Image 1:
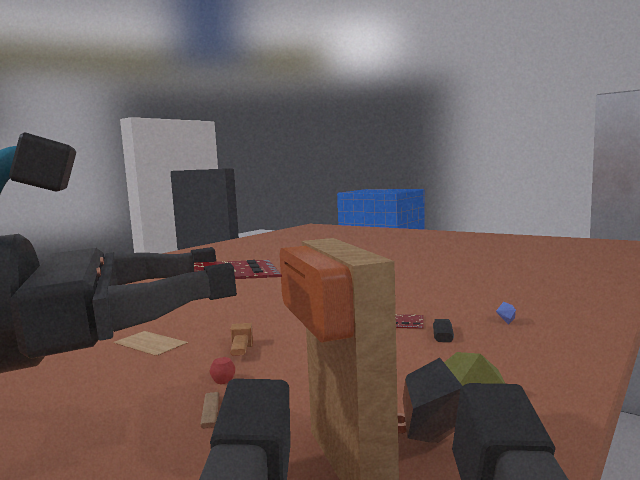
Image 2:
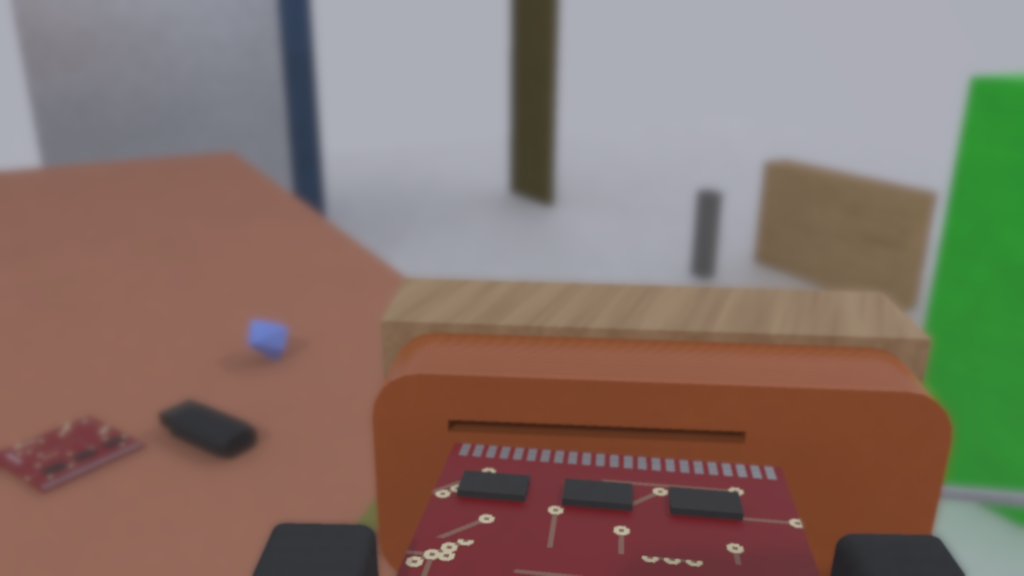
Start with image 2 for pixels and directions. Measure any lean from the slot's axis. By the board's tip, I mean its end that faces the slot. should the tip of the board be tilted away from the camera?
no
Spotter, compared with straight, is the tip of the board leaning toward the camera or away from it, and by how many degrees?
Away from the camera, 3.6°
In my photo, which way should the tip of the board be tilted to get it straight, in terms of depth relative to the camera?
Toward the camera
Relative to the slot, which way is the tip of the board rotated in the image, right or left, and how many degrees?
Right, 3.5 degrees
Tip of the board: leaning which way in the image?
Right
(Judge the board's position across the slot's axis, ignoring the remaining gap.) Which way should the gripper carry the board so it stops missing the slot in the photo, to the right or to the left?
It should carry it to the left.
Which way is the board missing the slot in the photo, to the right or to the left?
It's missing it to the right.
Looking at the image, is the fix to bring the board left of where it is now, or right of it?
The fix is to bring it left.
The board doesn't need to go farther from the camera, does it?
Yes, it does.
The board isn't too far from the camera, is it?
No, it isn't.
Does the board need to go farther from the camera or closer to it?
Farther from the camera, by 3 mm.
